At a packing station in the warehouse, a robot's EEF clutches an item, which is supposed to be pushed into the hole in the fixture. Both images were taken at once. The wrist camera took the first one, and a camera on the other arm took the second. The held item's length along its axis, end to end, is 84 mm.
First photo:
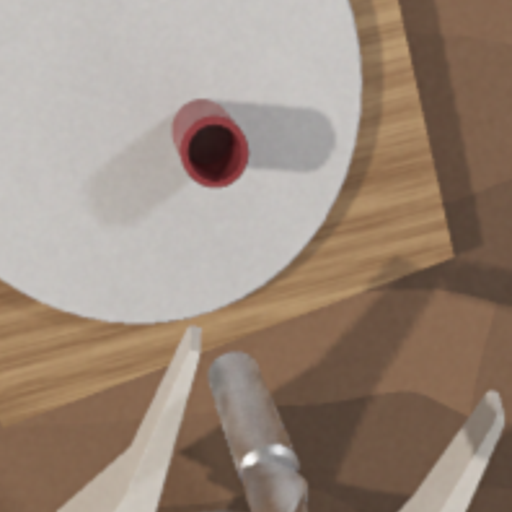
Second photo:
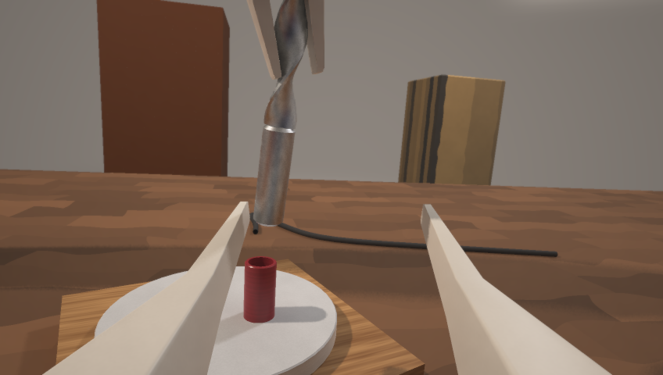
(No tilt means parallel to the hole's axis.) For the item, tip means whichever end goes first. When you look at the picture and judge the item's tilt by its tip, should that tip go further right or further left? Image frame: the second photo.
The tip should go further right.

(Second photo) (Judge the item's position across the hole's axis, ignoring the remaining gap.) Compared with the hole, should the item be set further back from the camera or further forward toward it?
Further back

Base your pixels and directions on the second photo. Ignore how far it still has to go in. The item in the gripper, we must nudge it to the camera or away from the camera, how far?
Away from the camera, 40.6 mm.

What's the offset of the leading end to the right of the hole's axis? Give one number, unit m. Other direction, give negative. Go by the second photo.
0.0025

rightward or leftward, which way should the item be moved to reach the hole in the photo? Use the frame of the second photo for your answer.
leftward

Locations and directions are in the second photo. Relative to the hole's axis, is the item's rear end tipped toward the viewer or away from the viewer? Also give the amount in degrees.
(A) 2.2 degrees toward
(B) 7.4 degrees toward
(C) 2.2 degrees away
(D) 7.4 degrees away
B

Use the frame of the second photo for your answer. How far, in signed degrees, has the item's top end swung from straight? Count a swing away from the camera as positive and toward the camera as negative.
-7.4°
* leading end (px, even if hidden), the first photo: [232, 372]
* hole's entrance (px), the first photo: [215, 153]
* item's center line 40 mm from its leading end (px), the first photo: [273, 481]
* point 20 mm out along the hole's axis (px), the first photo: [225, 170]
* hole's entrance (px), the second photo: [260, 261]
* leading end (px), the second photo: [268, 221]
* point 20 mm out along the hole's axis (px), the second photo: [262, 223]
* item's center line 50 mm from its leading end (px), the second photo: [283, 91]
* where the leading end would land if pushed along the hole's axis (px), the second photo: [265, 299]
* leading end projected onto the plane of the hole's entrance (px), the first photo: [216, 321]
